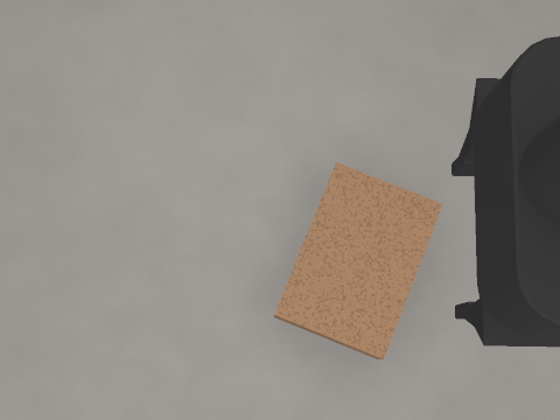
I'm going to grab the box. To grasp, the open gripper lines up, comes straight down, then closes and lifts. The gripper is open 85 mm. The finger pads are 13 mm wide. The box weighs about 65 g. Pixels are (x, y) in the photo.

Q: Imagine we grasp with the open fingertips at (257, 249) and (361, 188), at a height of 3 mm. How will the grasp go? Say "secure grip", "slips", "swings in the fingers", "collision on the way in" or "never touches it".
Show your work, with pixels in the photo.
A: Way in: a finger hits the box at (374, 186).
Answer: collision on the way in
